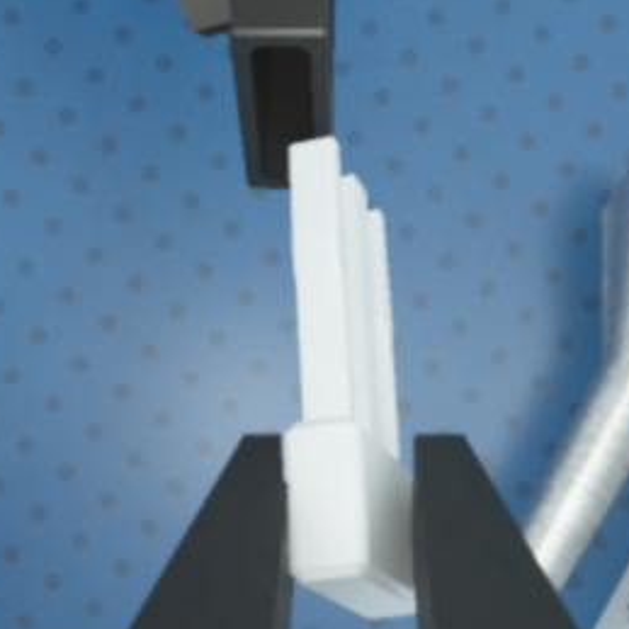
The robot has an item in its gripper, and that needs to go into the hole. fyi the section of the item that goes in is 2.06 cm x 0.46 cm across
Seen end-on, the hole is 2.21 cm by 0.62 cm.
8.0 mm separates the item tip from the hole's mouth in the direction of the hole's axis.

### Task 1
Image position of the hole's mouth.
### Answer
(284, 118)

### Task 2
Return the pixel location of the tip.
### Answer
(338, 183)

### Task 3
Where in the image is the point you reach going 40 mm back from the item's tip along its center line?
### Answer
(361, 557)

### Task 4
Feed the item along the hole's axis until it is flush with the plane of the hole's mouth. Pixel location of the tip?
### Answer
(339, 121)

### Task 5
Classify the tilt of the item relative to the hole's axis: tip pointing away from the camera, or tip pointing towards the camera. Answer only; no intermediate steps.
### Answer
Towards

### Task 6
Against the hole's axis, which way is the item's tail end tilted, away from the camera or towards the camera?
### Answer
Away

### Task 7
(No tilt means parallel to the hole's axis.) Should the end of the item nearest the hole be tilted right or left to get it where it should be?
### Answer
right

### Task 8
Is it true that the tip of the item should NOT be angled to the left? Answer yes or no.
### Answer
yes

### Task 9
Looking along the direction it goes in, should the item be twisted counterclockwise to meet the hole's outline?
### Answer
No.

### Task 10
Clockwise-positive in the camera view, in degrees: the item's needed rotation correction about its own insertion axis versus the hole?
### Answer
17°

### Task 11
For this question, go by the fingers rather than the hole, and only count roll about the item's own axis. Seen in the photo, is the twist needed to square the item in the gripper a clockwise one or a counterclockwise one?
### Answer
It's a clockwise twist.

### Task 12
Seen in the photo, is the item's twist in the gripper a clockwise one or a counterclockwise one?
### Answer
It's a counterclockwise twist.

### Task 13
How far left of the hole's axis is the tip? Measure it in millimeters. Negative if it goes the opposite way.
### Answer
-5.8

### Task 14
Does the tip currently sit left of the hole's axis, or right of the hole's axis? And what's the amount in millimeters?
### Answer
Right, 5.8 mm
